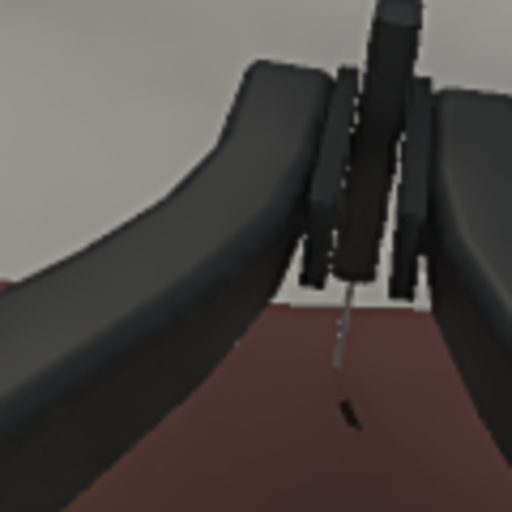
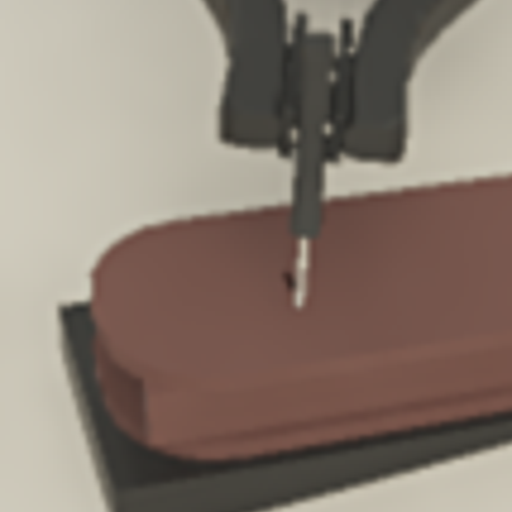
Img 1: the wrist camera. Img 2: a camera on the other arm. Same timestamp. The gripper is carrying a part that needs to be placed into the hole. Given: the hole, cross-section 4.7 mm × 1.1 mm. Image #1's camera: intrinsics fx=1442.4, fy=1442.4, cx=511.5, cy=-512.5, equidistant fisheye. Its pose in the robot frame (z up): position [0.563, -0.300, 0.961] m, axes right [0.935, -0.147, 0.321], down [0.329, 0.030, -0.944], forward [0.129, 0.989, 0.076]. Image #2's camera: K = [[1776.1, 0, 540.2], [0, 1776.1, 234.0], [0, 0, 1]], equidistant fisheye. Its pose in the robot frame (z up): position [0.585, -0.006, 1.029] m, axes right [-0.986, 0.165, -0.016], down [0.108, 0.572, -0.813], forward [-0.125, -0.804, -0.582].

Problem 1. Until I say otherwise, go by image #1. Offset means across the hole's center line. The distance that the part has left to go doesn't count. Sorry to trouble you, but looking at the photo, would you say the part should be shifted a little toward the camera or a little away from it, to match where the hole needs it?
toward

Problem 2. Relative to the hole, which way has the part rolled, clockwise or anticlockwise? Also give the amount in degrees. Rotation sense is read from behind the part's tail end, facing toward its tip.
Can't tell exactly from this view: probably between 45° clockwise and 5° clockwise. I'd look again from closer, or from another side.

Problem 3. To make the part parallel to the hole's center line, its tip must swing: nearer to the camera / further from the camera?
Nearer

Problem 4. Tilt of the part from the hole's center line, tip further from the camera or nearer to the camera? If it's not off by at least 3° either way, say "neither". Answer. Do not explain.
Further

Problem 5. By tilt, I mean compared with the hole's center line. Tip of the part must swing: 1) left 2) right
1

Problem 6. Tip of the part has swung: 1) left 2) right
2
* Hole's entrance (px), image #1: (349, 414)
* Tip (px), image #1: (338, 355)
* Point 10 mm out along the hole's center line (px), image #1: (371, 322)
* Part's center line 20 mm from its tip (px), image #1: (370, 173)
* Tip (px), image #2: (300, 300)
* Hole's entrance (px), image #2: (289, 280)
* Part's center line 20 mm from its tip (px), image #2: (310, 158)
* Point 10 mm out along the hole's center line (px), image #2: (290, 216)
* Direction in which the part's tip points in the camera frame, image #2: [-0.13, 0.88, 0.46]
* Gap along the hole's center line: 1.7 mm
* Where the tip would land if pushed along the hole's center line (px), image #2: (299, 310)
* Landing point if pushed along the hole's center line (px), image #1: (335, 369)

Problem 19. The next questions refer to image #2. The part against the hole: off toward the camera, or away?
toward the camera
